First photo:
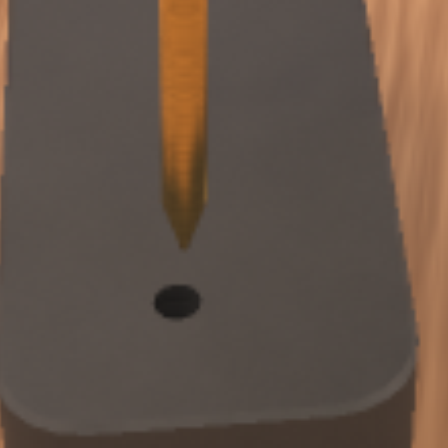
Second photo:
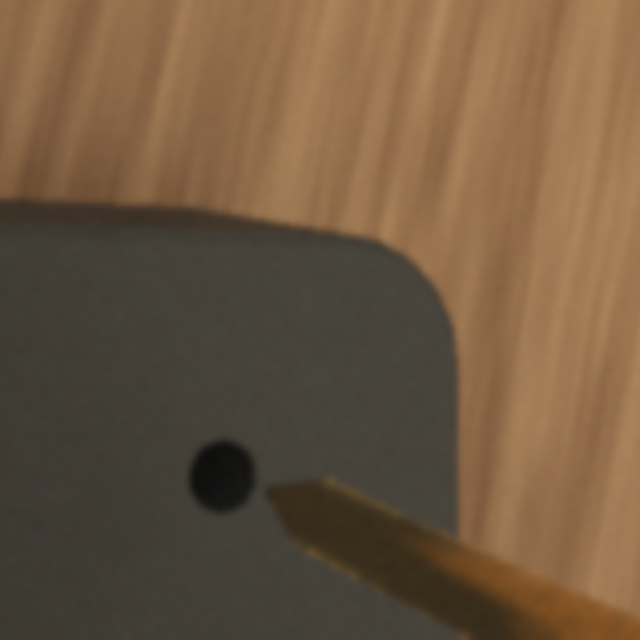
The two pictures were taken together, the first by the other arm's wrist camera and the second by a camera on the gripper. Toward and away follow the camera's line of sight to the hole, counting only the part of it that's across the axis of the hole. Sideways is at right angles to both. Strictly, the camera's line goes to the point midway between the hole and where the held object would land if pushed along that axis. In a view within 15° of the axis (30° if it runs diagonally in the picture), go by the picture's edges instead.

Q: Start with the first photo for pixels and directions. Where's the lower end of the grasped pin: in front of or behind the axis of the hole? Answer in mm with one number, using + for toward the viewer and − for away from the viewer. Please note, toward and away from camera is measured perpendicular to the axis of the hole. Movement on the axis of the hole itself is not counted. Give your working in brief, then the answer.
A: The first photo: tip at (184, 248), hole at (177, 301)
The second photo: tip at (269, 490), hole at (222, 477)
Let g be the gap along the axis, d the offset away from the first photo's camera, and s the offset to the right in the first photo
s ≈ 0.9 mm
In the first photo it looks 4.6 mm out along the axis: 0.67 g + 0.74 d = 4.6
In the second photo it looks -0.3 mm across the axis (down is positive): 0.91 d + 0.41 s = -0.3
Solving: g = 7.7 mm, d = -0.7 mm
Answer: +0.7
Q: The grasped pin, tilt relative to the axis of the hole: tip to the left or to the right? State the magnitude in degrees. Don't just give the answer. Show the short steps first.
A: Tip at (184, 248)
20 mm back along its center line: (183, 76)
If it were straight, that would be at (176, 81)
The difference has a component of 7.8 px to the right
At about 12.26 px/mm, that's 7.8 / 12.26 = 0.6 mm
Its tail end leans asin(0.6 / 20) = 2° that way, so its tip points to the left
Answer: left, 2 degrees
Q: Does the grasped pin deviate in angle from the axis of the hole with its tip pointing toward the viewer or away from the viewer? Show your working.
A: If it were straight, the grasped pin would be seen about 44° from end-on
It's seen about 46° from end-on
Its tail end leans 46 - 44 = 2° away from the viewer, so its tip points toward the viewer
Answer: toward
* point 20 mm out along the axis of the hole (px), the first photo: (169, 143)
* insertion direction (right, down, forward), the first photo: [-0.08, 0.75, 0.66]
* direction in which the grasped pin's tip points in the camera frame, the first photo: [-0.11, 0.77, 0.63]
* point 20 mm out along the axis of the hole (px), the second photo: (400, 550)
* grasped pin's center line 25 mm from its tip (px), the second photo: (518, 613)
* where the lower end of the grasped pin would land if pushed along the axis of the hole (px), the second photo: (209, 465)
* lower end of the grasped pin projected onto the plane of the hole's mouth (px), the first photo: (187, 307)
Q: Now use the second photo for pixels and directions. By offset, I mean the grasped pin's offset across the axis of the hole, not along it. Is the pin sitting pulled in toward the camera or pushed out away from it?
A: Pulled in toward the camera, 1.1 mm.
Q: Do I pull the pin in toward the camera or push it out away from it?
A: Push it out away from the camera, 1.1 mm.
